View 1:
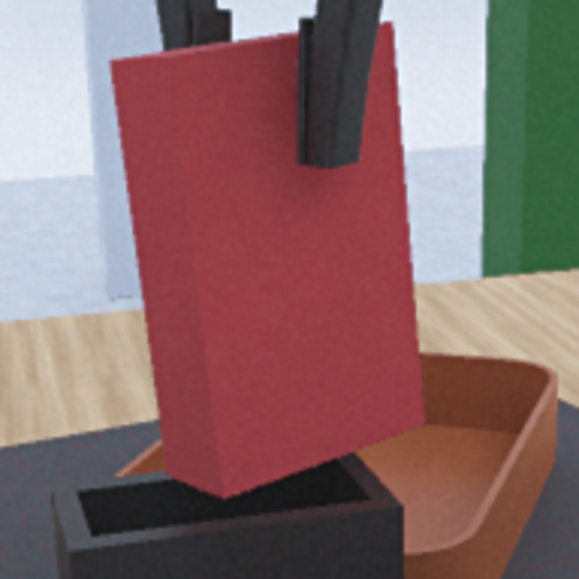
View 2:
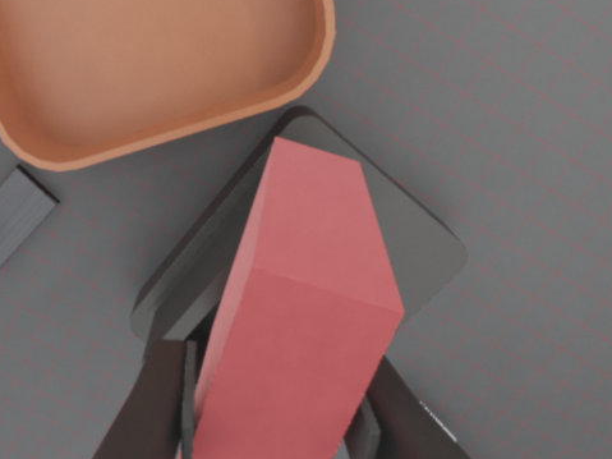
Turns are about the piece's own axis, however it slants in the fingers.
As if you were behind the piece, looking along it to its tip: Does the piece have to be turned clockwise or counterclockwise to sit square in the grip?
counterclockwise
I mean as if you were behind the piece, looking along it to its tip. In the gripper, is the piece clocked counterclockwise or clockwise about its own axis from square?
clockwise
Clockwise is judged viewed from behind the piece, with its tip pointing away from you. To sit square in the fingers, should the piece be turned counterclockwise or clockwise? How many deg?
14.0 deg counterclockwise
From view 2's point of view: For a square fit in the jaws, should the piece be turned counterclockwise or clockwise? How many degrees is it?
14.0 deg counterclockwise
